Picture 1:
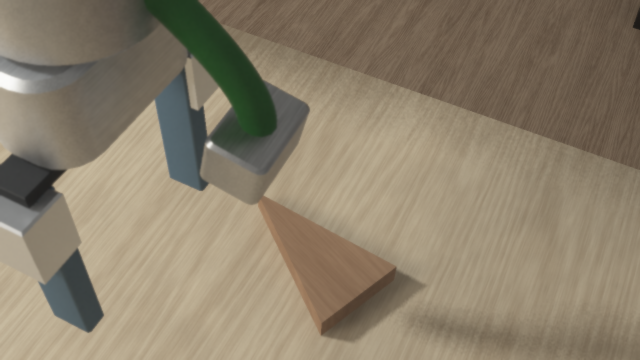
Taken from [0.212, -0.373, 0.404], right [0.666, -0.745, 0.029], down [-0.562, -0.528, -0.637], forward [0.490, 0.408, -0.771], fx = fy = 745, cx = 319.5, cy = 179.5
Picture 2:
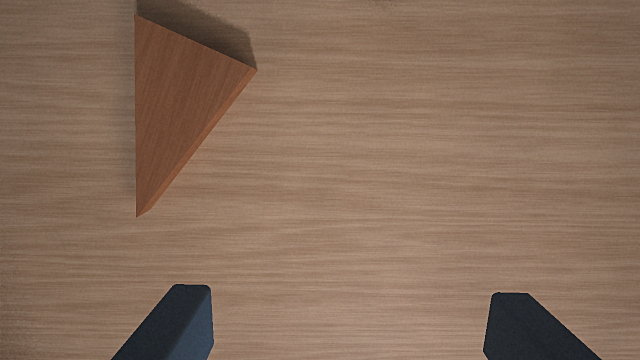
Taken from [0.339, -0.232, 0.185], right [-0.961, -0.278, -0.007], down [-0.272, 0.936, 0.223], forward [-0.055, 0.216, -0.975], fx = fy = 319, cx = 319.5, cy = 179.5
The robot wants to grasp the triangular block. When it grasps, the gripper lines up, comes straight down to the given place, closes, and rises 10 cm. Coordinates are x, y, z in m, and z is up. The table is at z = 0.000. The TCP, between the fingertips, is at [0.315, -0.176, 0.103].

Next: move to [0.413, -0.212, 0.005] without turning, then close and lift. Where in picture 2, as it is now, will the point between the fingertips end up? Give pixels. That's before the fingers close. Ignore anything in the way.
[183, 103]

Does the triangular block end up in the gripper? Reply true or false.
true
